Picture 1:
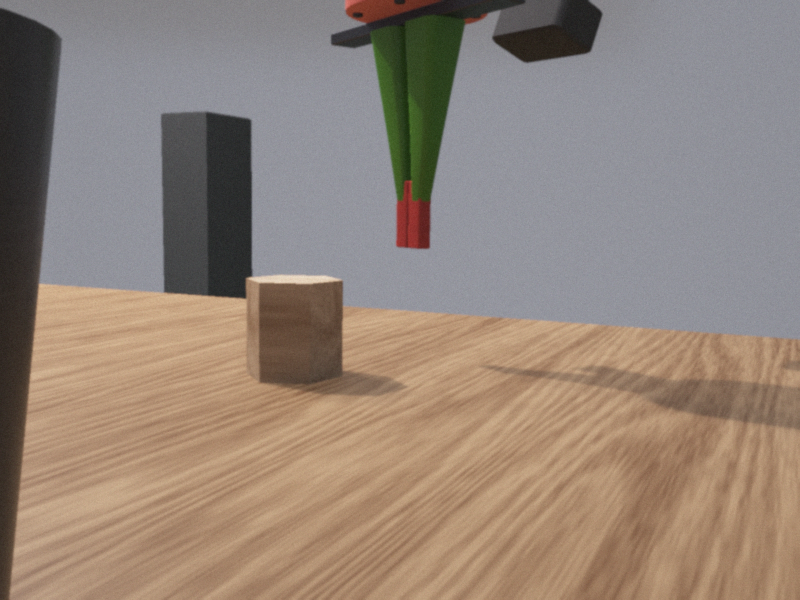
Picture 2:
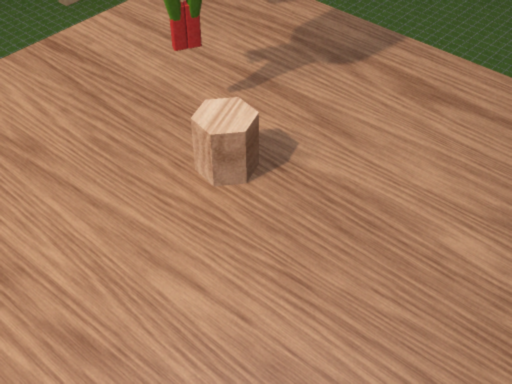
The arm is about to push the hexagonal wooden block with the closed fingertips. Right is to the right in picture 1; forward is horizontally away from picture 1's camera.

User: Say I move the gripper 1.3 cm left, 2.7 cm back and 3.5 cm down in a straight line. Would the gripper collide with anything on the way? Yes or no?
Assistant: No
